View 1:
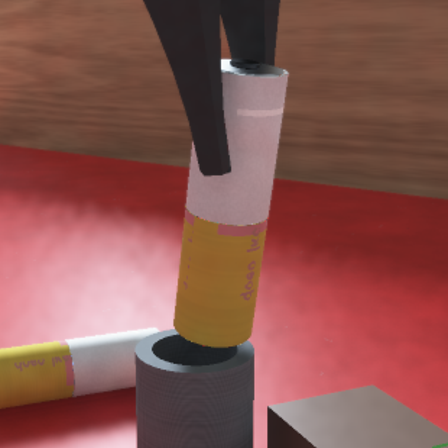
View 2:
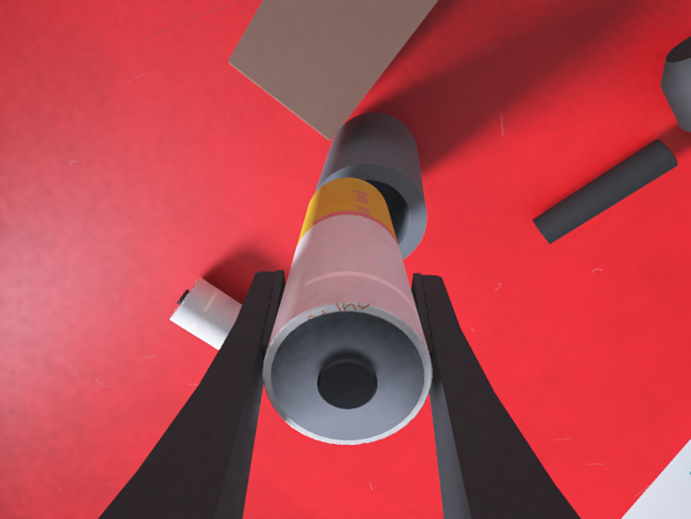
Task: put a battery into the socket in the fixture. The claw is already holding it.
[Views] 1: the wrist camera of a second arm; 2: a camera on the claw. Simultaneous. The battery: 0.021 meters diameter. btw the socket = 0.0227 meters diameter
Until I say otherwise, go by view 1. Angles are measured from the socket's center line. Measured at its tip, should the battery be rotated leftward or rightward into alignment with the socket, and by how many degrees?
Rightward, 6°
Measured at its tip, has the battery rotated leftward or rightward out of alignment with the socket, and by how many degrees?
Leftward, 6°
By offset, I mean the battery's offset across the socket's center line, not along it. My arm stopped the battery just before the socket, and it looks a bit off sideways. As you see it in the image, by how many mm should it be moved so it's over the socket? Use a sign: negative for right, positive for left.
+4.7 mm
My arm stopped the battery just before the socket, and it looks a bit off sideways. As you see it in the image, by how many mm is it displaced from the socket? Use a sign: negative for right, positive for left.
-4.7 mm
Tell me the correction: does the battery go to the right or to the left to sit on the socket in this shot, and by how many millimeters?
To the left, 4.7 millimeters
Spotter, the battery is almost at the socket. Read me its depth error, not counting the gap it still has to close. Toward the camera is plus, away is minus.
-3.2 mm
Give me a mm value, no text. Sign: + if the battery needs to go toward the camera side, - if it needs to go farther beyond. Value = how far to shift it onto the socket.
3.2
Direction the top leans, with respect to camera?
Toward the camera.
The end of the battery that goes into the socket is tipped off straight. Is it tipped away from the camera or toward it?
away
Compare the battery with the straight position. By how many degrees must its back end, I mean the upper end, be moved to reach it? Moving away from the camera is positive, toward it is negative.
+8°
